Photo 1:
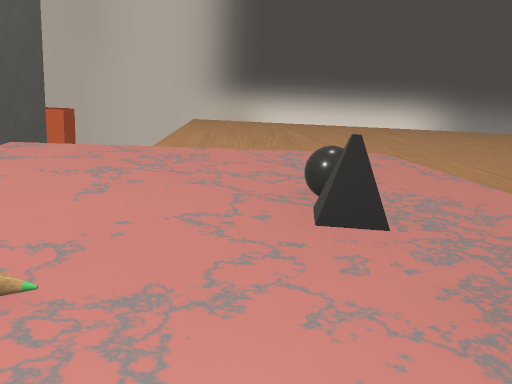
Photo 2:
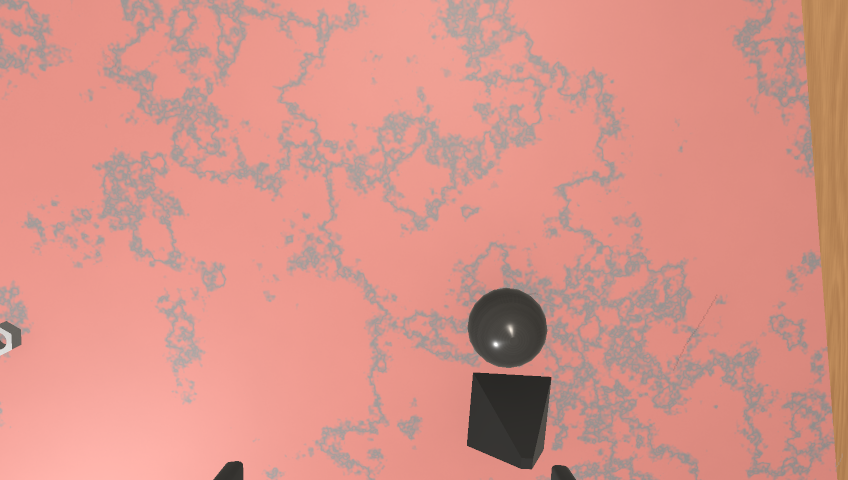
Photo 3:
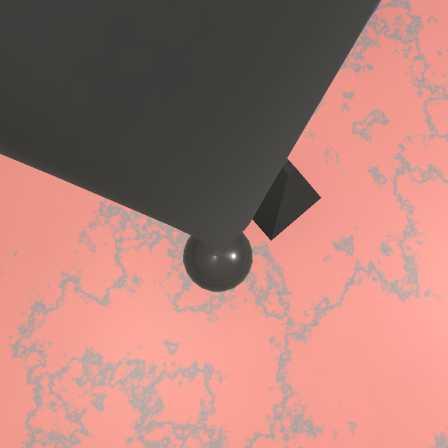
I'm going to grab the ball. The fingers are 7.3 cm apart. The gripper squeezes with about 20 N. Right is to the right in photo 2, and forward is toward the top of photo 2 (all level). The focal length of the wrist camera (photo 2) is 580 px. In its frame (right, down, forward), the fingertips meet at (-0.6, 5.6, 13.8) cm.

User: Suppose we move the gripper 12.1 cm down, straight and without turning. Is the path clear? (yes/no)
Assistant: no
